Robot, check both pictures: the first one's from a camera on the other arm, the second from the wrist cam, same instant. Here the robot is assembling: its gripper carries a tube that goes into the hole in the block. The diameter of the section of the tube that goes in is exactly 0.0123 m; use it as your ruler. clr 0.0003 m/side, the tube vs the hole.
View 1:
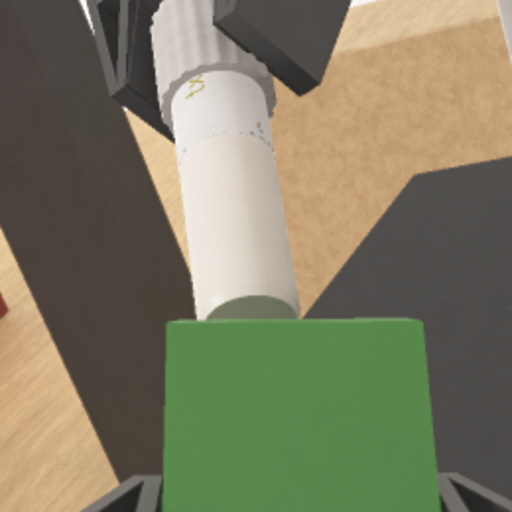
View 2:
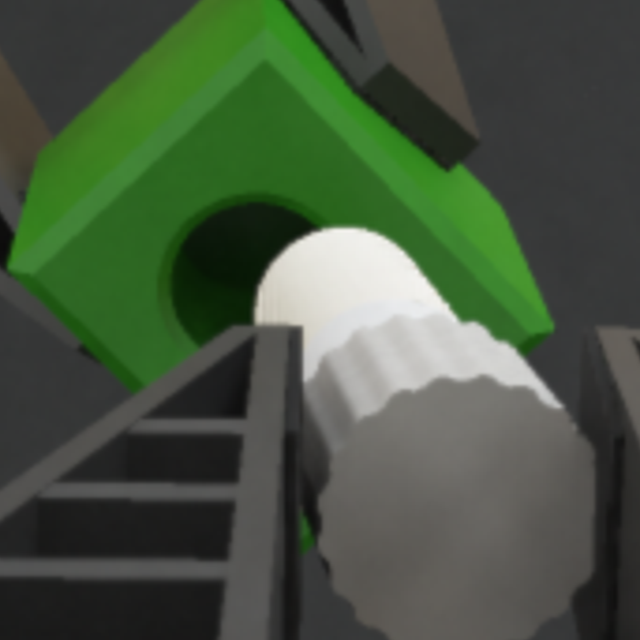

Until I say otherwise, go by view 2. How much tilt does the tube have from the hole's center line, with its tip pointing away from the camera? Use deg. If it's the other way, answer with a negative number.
3
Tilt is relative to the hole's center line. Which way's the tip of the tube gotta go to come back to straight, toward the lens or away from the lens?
Toward
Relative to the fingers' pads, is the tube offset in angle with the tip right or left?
Left
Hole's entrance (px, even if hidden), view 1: [296, 383]
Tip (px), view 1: [250, 324]
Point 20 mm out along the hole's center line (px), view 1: [291, 244]
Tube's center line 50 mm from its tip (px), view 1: [207, 29]
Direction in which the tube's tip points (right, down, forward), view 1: [0.13, 0.85, -0.52]
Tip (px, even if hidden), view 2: [340, 311]
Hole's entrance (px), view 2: [256, 289]
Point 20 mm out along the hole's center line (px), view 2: [261, 370]
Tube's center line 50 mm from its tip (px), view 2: [460, 514]
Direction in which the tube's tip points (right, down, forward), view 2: [-0.13, -0.20, 0.97]
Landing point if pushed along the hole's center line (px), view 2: [333, 272]
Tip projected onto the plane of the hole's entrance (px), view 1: [251, 397]
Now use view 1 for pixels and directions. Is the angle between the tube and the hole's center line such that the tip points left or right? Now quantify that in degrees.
Right, 6°
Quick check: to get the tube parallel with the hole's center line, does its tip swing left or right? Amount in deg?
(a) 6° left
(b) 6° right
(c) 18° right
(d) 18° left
a
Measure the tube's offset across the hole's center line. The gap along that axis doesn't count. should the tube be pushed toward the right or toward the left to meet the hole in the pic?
toward the right
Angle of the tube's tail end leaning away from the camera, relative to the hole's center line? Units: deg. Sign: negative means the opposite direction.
0
